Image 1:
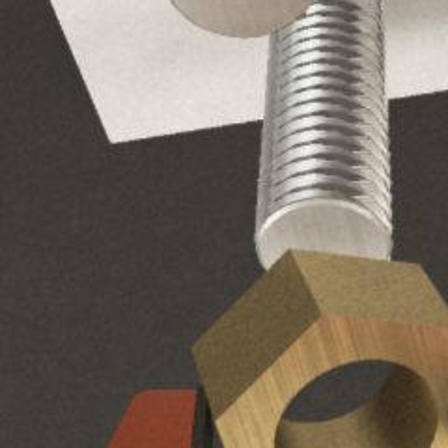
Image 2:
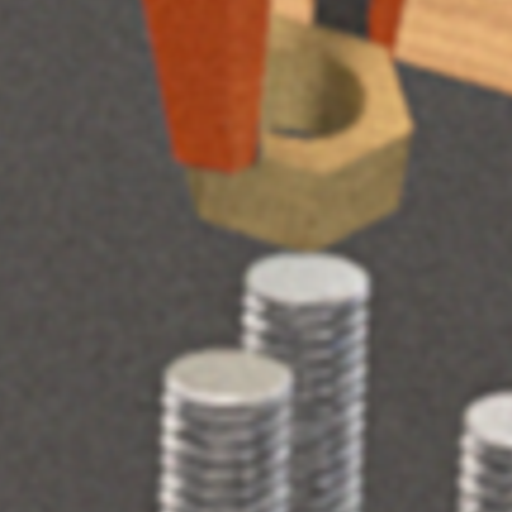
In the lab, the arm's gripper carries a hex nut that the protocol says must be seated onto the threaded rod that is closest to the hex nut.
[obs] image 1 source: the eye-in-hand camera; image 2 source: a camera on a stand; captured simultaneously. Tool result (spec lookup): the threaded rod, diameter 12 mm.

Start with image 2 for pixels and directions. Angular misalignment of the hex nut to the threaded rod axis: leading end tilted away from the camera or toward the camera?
away

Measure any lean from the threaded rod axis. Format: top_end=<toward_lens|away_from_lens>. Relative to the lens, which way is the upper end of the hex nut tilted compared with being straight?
top_end=toward_lens

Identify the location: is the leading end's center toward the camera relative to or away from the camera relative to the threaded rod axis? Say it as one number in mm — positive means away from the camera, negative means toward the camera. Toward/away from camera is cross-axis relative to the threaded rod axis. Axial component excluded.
+1.2

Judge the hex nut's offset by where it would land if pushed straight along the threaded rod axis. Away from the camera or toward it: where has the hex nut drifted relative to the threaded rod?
Away from it

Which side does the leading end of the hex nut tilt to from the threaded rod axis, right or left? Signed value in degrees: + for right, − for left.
-6

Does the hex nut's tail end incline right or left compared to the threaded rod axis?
right

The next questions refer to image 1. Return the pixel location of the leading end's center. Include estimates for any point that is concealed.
(322, 357)

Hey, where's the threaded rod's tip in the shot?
(323, 250)

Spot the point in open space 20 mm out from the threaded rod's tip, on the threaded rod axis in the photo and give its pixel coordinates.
(320, 441)

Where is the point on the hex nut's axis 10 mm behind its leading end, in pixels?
(356, 430)

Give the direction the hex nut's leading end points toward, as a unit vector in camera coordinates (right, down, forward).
[-0.27, -0.44, 0.86]

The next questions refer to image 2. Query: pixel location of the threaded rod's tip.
(307, 276)

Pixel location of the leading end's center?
(285, 174)

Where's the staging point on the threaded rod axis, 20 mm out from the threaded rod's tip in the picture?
(313, 75)

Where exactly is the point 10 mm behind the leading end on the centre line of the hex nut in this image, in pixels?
(299, 94)

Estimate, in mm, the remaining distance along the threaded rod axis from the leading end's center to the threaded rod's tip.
9.6 mm

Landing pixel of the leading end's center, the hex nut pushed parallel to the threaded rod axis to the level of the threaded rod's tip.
(282, 270)

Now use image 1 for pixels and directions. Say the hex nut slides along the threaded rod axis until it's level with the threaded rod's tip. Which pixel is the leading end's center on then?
(323, 272)
